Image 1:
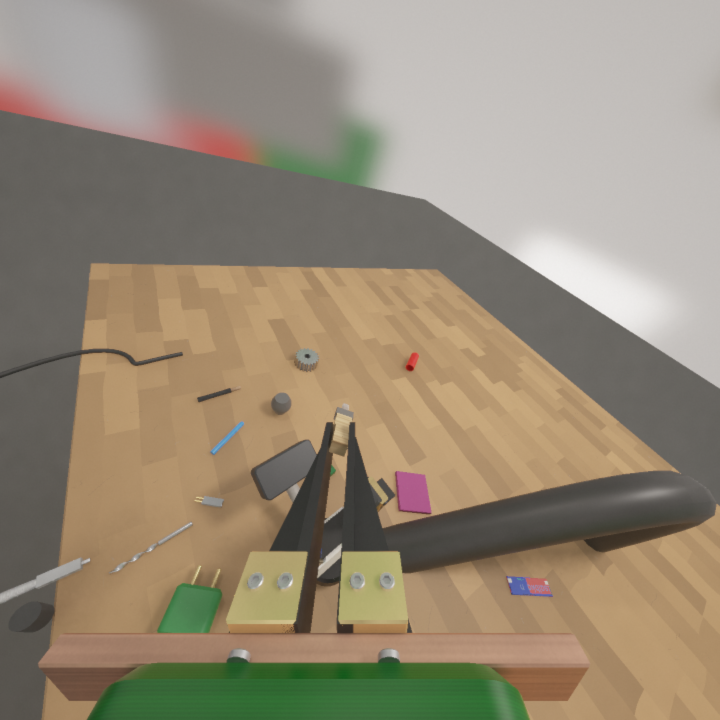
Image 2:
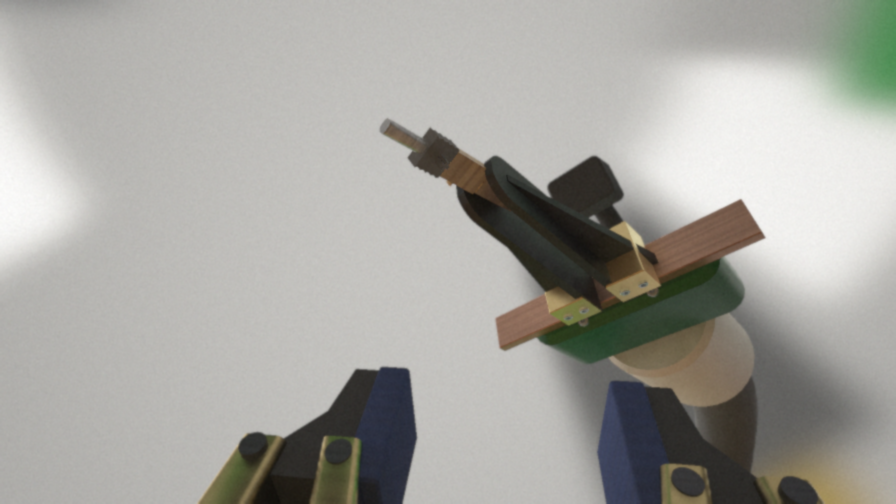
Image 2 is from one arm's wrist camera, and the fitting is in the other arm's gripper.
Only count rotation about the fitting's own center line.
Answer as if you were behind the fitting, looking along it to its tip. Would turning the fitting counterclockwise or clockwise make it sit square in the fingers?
counterclockwise
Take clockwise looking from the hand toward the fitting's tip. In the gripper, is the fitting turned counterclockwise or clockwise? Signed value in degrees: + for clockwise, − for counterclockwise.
+20
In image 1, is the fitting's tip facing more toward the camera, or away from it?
away
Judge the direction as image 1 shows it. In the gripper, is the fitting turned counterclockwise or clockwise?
clockwise
